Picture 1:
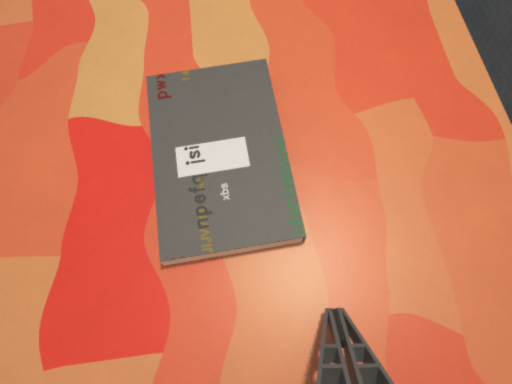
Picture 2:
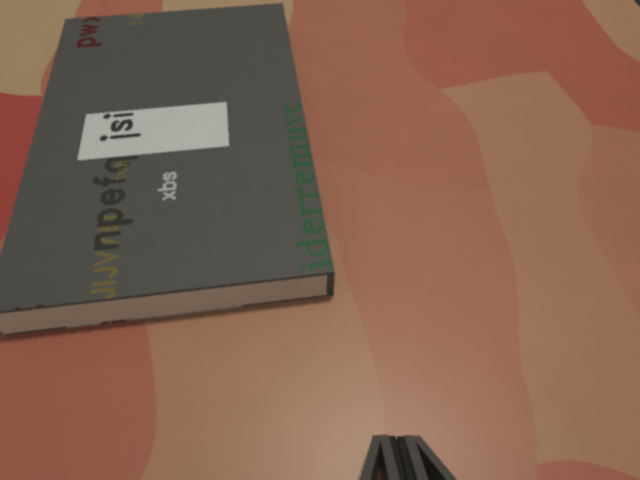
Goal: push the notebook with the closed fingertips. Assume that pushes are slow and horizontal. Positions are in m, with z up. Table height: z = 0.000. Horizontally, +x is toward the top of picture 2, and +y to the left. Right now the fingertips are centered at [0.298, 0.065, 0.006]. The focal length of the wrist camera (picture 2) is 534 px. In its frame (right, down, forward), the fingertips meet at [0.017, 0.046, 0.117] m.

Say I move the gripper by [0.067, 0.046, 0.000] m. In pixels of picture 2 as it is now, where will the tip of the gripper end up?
[220, 215]

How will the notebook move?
It slides along with almost no turn.
